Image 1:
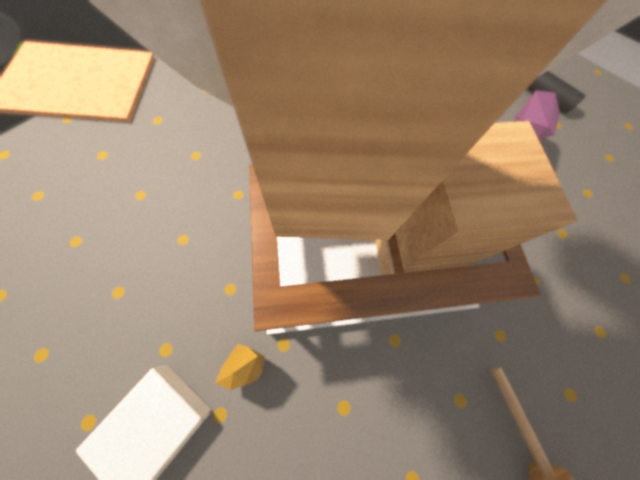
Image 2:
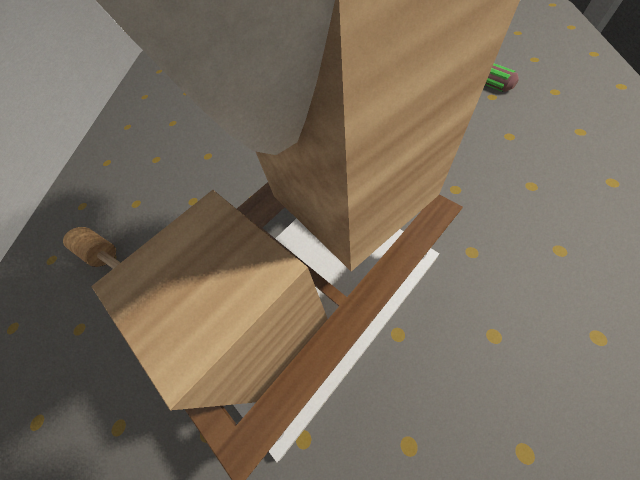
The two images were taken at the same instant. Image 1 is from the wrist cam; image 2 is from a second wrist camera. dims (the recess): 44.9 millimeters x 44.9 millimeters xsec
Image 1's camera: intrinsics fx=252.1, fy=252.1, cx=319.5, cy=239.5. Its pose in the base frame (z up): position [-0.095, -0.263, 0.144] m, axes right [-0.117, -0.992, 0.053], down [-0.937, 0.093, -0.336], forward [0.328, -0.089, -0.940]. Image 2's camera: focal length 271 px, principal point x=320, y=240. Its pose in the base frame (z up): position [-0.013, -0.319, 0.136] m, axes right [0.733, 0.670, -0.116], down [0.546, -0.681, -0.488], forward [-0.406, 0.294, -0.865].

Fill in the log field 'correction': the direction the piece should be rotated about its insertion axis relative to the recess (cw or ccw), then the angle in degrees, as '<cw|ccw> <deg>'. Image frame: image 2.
ccw 7.1
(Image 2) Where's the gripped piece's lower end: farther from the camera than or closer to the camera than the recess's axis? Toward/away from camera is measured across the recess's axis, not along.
Closer
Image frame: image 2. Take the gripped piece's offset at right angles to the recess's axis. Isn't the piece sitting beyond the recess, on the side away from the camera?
No
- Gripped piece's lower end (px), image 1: x=331, y=189
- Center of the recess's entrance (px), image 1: x=331, y=226
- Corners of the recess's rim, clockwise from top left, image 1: x=273, y=183, x=373, y=176, x=395, y=273, x=280, y=286
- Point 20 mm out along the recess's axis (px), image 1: x=336, y=203
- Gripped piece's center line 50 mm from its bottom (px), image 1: x=360, y=35
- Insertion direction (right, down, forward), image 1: [-0.05, 0.34, 0.94]
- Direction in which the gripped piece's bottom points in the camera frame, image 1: [-0.05, 0.34, 0.94]
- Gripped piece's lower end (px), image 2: x=353, y=196
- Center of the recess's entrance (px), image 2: x=339, y=218
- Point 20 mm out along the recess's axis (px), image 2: x=336, y=183
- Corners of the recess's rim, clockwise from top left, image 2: x=260, y=226, x=333, y=159, x=422, y=209, x=347, y=297
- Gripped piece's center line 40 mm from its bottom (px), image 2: x=350, y=68
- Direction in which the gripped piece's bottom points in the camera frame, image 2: [0.12, 0.49, 0.87]
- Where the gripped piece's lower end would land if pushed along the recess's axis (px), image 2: x=353, y=225
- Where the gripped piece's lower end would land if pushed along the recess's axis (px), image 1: x=327, y=211
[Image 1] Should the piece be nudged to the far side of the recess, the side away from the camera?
No
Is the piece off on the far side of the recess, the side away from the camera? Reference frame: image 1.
Yes
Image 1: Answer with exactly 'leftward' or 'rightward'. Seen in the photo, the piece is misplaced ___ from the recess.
leftward
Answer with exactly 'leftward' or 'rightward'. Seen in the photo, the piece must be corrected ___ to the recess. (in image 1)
rightward
